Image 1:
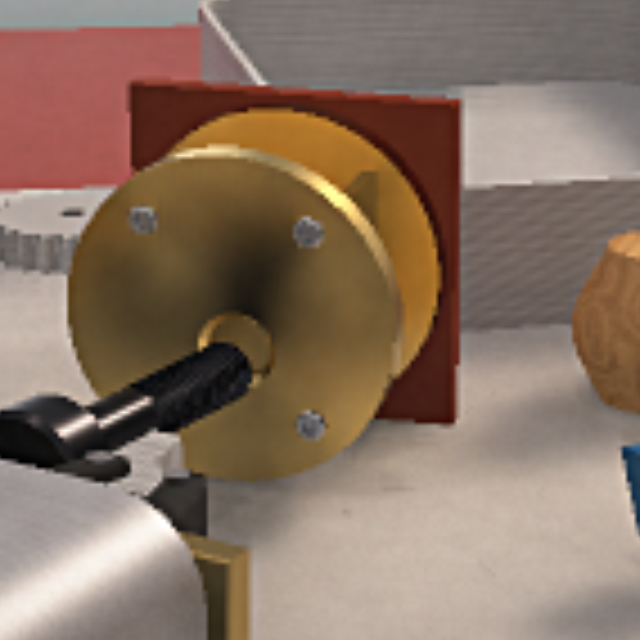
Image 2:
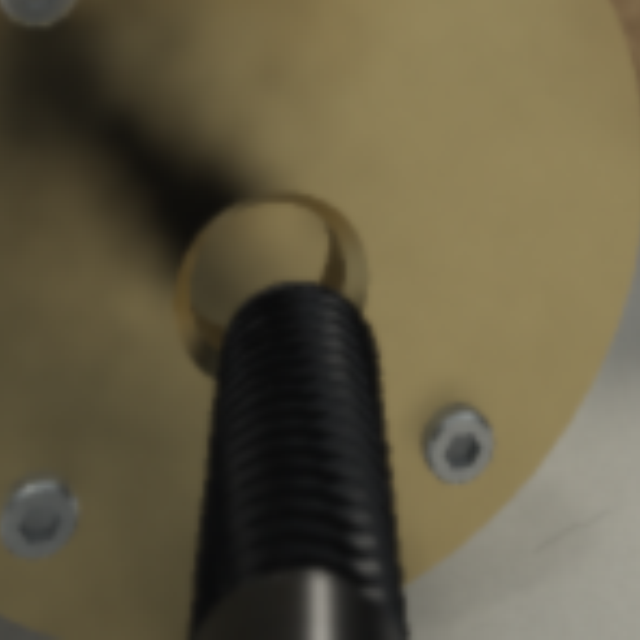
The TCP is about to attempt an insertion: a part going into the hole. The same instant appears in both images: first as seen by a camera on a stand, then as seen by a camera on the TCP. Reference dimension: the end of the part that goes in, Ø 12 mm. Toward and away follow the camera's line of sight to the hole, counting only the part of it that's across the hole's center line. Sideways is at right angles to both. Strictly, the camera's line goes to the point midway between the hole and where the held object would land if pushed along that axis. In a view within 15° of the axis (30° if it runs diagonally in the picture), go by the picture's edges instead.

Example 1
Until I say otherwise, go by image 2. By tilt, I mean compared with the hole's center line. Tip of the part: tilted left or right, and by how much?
Right by 13°
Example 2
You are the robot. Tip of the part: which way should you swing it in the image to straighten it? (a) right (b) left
b
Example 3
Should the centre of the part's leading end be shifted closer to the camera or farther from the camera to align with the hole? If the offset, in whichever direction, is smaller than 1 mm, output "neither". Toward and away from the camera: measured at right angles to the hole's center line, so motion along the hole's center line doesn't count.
closer
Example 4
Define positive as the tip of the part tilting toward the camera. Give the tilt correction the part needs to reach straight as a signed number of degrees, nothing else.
8
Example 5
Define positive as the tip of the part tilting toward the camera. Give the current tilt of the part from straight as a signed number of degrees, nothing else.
-8
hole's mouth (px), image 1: (236, 351)
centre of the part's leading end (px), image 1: (228, 370)
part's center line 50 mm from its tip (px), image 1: (70, 451)
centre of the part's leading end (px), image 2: (298, 356)
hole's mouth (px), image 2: (273, 292)
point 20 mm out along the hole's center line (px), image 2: (349, 448)
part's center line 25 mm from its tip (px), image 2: (298, 599)
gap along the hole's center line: 6.4 mm
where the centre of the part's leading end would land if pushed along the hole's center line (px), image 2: (276, 311)
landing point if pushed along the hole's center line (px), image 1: (238, 358)
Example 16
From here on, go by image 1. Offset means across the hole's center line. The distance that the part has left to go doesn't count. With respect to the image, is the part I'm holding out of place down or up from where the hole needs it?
down
